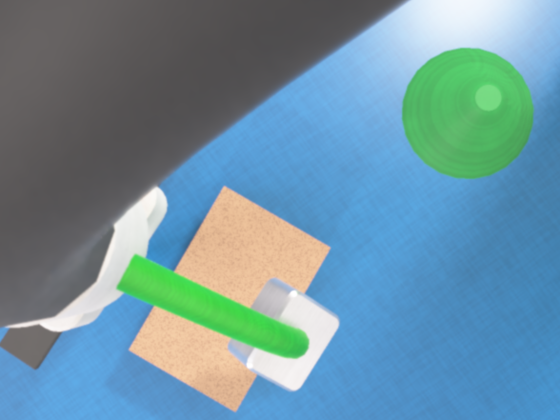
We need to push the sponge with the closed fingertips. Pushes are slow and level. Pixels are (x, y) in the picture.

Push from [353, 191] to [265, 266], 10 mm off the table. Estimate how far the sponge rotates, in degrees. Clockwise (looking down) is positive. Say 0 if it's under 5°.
0
